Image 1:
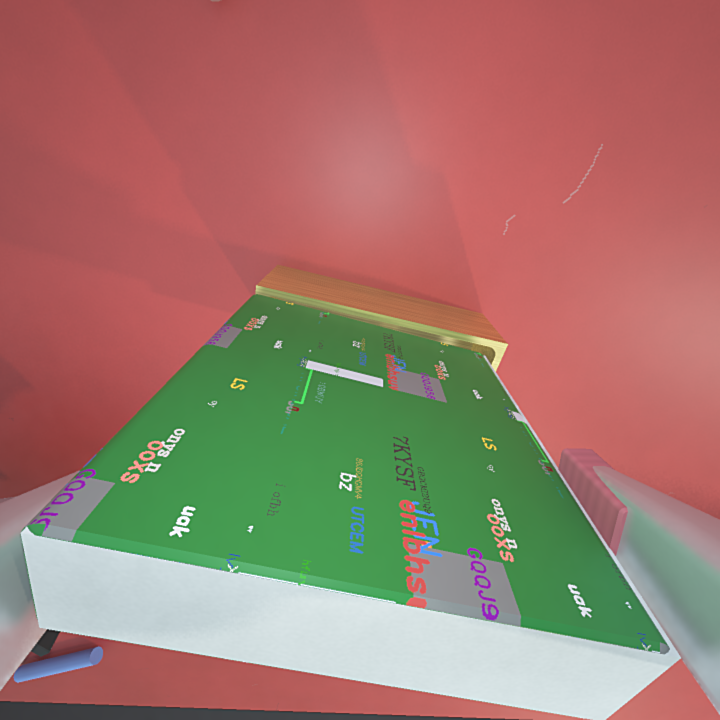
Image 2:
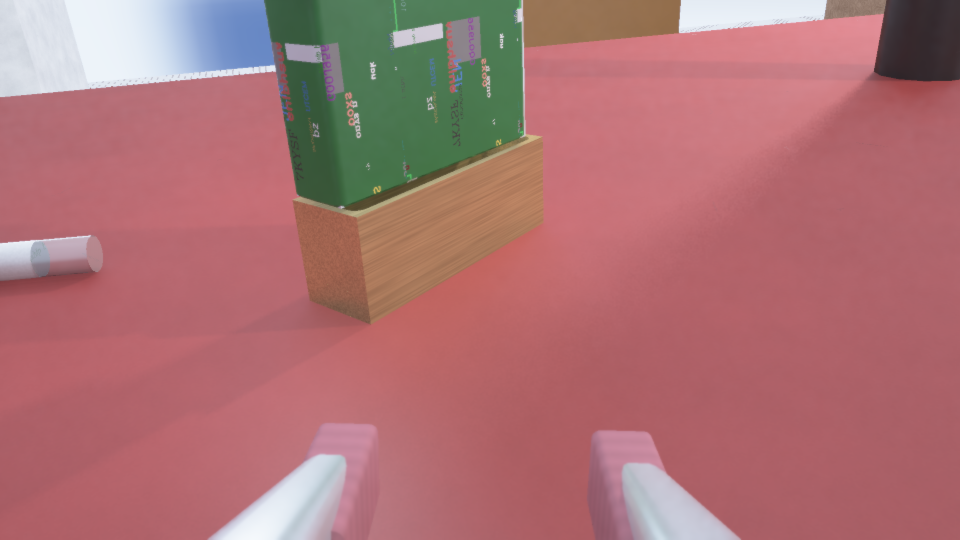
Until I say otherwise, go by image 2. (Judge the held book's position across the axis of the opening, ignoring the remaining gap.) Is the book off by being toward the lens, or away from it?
Toward the lens, 4 mm.

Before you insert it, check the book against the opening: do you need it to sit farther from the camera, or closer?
Farther

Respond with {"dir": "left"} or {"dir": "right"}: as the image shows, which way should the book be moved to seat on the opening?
{"dir": "right"}

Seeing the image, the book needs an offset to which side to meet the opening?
The right
